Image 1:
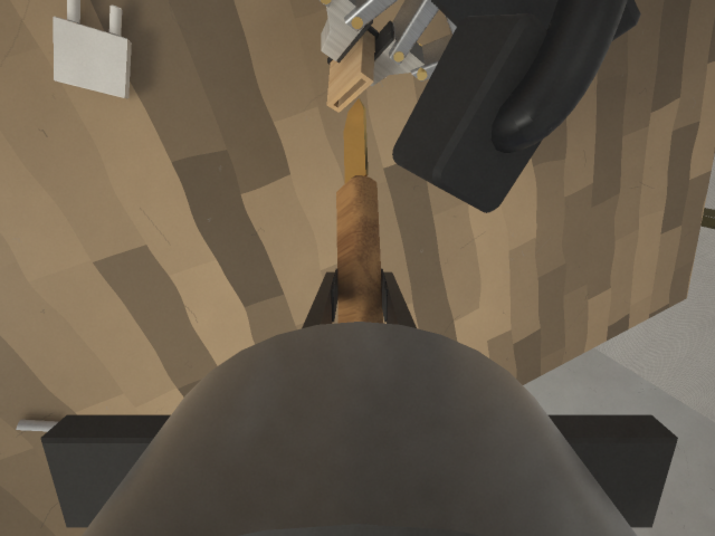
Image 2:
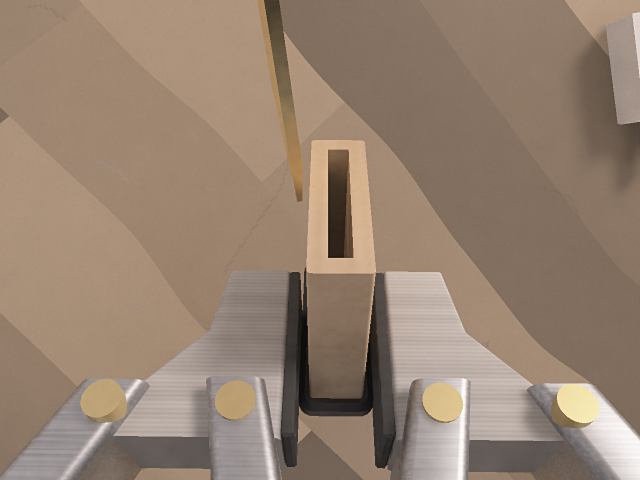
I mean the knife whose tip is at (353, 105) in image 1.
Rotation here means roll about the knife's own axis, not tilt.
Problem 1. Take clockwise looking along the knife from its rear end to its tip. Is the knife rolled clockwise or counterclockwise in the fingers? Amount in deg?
Clockwise, 29.1°
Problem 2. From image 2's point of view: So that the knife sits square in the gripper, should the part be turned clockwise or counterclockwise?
Counterclockwise
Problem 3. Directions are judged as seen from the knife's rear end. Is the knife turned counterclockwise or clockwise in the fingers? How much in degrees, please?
Clockwise, 29.1°
